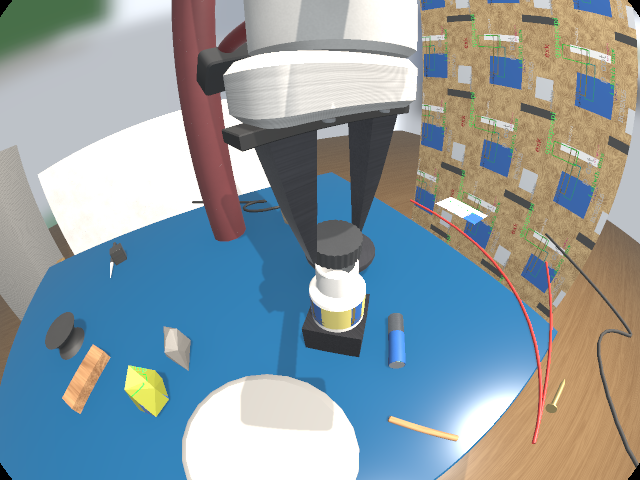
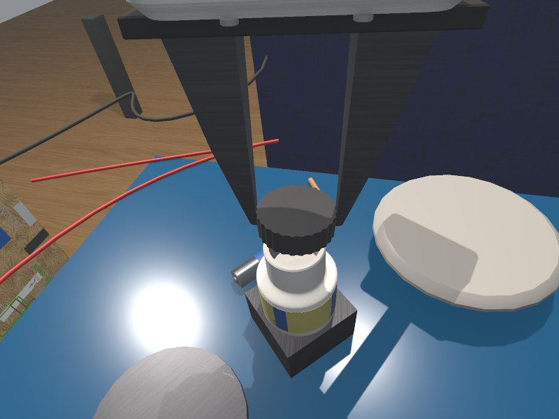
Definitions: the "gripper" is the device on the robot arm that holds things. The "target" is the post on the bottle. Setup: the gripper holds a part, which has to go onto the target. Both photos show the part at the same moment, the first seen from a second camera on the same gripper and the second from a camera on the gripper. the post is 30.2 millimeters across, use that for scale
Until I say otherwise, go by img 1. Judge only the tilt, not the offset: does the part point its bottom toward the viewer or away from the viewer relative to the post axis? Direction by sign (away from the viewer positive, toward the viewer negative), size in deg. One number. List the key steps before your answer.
Bottom at (334, 249)
10 mm back along its center line: (334, 237)
If it were straight, that would be at (334, 236)
The difference has a component of 0.9 px toward the viewer
At about 0.92 px/mm, that's 0.9 / 0.92 = 1.0 mm
Its tail end leans asin(1.0 / 10) = 6° that way, so its bottom points away from the viewer
=> +6
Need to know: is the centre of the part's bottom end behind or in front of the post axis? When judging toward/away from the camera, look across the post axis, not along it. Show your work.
Img 1: bottom at (334, 249), post at (336, 263)
Img 2: bottom at (296, 227), post at (294, 244)
Let g be the gap along the axis, d the offset away from img 1's camera, and s the offset to the right in img 1
s ≈ -1.1 mm
In img 1 it looks 8.8 mm out along the axis: 0.76 g + 0.65 d = 8.8
In img 2 it looks 7.8 mm out along the axis: 0.63 g - 0.54 d + 0.56 s = 7.8
Solving: g = 12.5 mm, d = -1.0 mm
=> in front
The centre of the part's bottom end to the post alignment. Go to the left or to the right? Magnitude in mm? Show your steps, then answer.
Bottom at (334, 249), post at (336, 263)
Gap along the axis ≈ 12.6 mm
Pushed straight on, it lands at (335, 264)
Its miss has a component of 1.6 px to the left
Scale that way ≈ 1.47 px/mm
Offset = 1.6 / 1.47 = 1.1 mm
=> right, 1.1 mm
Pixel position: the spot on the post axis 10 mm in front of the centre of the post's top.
(336, 251)
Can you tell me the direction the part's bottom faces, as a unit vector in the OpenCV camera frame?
[0.04, 0.76, 0.65]
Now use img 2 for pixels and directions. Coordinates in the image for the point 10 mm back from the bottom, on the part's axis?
(296, 210)
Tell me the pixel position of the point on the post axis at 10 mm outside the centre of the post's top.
(293, 231)
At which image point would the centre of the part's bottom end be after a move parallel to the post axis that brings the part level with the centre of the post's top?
(297, 244)
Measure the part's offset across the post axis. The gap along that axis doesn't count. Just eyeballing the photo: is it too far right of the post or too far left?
It's too far right.
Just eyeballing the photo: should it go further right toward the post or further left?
It should go further left.
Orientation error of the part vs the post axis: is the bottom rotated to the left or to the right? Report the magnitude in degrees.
left, 3°
